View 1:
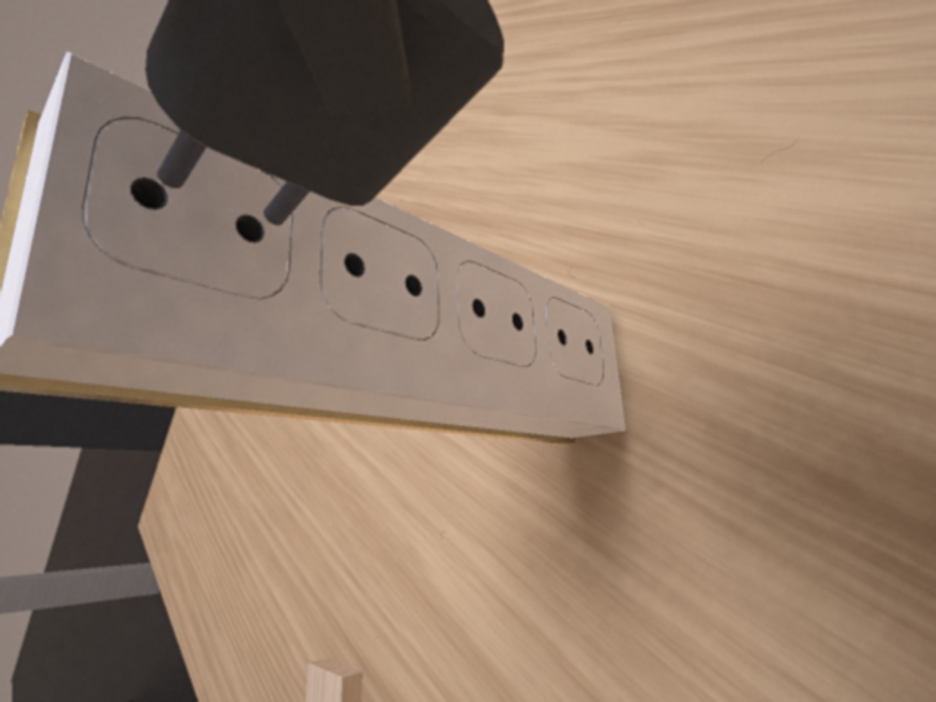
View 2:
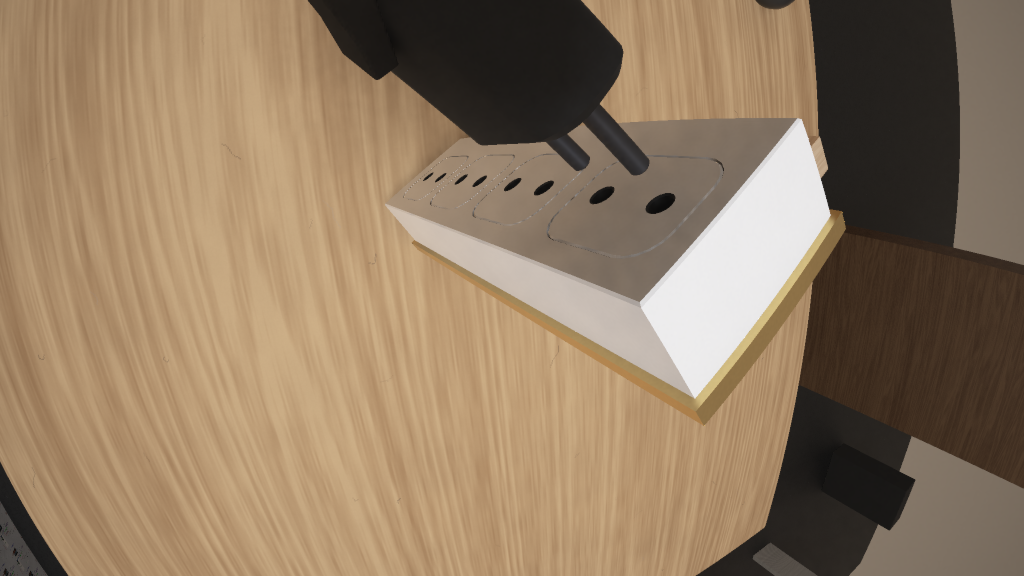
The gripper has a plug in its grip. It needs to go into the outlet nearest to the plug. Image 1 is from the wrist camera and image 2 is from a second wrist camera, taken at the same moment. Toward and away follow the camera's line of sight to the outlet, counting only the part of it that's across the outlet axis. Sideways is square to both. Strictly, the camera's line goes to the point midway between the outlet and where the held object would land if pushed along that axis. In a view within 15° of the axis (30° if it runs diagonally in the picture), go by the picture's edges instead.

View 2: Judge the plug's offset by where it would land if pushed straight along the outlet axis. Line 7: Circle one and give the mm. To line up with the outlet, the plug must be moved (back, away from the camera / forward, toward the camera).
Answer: Forward, toward the camera, 1 mm
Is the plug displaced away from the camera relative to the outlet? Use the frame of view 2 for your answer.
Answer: Yes
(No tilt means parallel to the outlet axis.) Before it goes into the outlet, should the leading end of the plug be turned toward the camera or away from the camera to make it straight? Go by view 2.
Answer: toward
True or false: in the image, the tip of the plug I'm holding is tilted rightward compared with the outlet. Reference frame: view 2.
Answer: True
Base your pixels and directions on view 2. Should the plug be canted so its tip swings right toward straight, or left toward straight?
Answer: Left
